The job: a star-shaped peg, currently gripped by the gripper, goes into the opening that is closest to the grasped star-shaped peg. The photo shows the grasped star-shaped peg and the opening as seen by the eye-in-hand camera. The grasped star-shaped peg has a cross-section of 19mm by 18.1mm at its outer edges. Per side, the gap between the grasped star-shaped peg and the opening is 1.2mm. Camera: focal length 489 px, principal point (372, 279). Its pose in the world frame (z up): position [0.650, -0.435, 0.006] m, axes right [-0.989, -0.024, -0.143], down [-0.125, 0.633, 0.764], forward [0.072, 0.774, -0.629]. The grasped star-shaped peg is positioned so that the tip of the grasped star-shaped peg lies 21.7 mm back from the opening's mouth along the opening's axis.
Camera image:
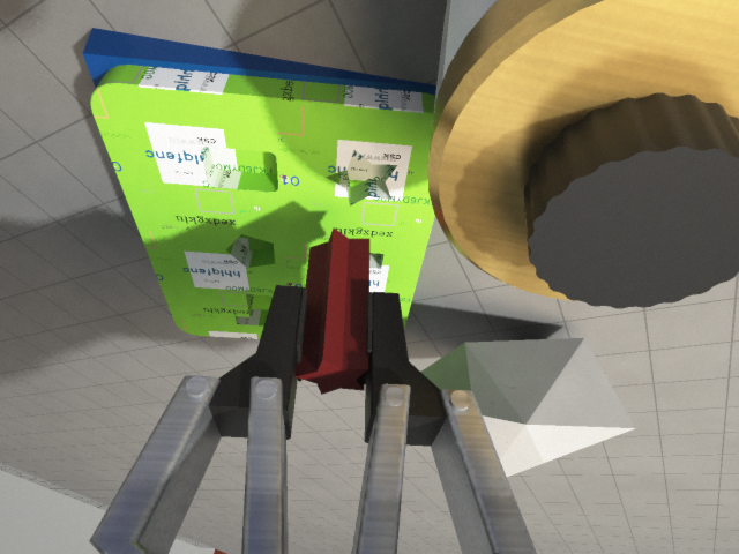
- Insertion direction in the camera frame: [0.01, -0.78, 0.63]
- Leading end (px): (342, 249)
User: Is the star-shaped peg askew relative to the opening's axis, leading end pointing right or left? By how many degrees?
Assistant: 0°
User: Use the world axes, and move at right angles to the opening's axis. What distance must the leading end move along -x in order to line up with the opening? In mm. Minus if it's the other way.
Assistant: 6.1
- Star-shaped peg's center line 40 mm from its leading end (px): (335, 364)
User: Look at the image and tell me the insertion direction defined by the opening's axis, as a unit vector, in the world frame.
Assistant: [0.13, -0.01, -0.99]
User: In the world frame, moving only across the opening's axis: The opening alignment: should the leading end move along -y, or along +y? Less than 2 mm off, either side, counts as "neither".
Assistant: -y
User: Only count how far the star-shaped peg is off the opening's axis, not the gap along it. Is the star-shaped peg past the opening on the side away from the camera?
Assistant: Yes
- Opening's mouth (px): (363, 180)
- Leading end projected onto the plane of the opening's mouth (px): (345, 201)
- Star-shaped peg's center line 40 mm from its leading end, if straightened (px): (334, 364)
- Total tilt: 0°
